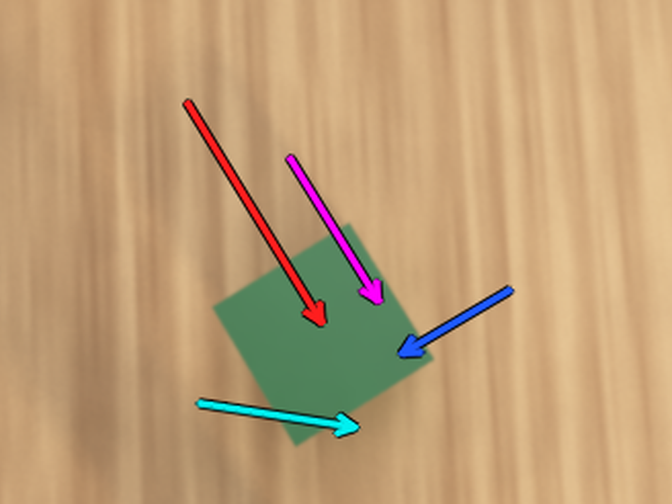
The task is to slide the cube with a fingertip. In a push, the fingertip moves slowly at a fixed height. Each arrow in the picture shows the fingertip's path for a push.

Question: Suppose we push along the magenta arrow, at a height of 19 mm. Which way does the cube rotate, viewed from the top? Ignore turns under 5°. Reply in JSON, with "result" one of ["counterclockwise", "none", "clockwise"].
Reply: {"result": "clockwise"}
